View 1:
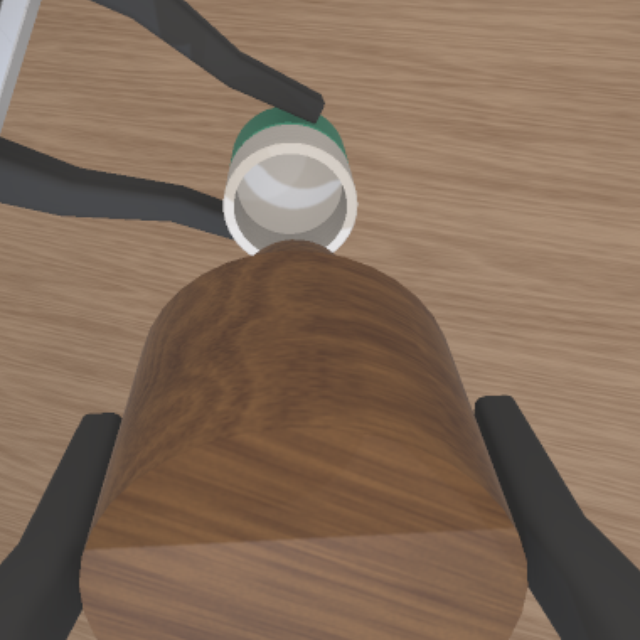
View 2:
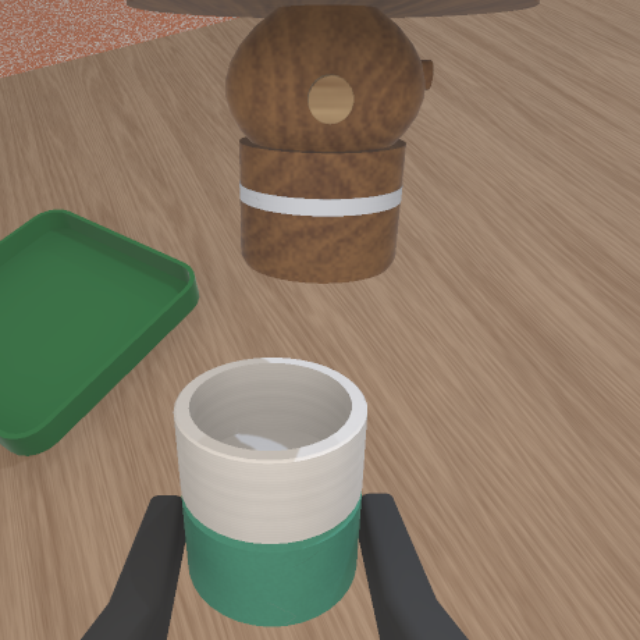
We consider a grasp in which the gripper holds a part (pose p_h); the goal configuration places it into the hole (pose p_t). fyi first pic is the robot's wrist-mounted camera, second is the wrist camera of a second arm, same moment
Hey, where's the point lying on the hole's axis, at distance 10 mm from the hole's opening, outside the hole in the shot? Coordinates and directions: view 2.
(269, 352)

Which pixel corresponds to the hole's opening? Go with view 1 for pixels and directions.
(290, 207)

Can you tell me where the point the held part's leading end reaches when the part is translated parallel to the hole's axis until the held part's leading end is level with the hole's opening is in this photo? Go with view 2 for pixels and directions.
(314, 388)

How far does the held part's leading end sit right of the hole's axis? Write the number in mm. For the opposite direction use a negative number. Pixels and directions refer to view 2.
7.9

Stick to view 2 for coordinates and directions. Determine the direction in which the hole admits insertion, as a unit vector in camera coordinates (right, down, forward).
[0.01, 0.90, 0.43]

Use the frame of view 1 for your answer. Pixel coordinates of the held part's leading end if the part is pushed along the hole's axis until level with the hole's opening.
(292, 240)

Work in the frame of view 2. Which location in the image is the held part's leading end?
(317, 258)

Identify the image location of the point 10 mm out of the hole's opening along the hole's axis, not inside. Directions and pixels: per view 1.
(291, 223)

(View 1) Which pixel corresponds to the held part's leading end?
(294, 286)

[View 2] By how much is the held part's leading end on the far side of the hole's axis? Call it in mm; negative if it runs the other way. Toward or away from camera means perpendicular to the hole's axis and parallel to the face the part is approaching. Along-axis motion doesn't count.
4.6

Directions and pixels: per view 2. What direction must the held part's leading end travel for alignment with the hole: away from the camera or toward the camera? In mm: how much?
4.6 mm toward

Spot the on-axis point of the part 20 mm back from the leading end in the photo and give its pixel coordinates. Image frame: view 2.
(322, 133)

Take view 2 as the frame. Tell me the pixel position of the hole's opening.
(270, 401)

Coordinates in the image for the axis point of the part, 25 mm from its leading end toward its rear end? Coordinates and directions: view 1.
(296, 349)

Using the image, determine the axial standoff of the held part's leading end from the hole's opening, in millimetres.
25.3
